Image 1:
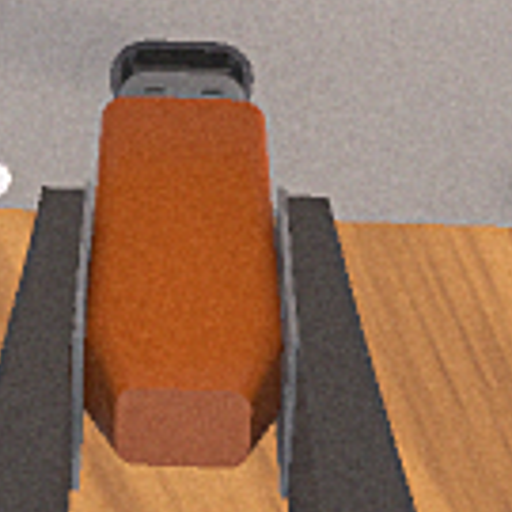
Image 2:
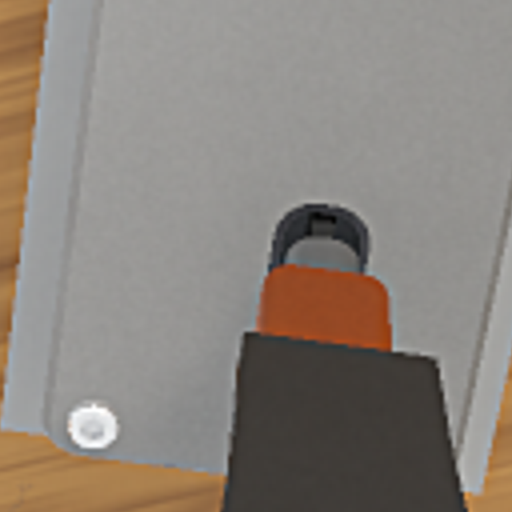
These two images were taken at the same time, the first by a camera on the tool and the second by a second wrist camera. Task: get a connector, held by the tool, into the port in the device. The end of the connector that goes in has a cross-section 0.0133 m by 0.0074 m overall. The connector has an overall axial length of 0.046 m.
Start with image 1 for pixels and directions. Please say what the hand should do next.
It's lined up and straight, so push it straight in.
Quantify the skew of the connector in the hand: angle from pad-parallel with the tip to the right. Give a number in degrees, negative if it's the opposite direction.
0
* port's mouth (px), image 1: (181, 80)
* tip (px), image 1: (182, 101)
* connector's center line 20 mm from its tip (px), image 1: (182, 223)
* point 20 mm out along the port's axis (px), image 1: (181, 196)
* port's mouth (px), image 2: (316, 271)
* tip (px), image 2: (316, 294)
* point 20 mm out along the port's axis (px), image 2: (316, 397)
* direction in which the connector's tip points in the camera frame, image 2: [0.02, -0.32, 0.95]
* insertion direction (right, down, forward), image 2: [0.02, -0.32, 0.95]
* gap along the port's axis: 4.0 mm
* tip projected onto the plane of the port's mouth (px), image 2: (316, 271)
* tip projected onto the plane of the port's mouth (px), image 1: (182, 79)
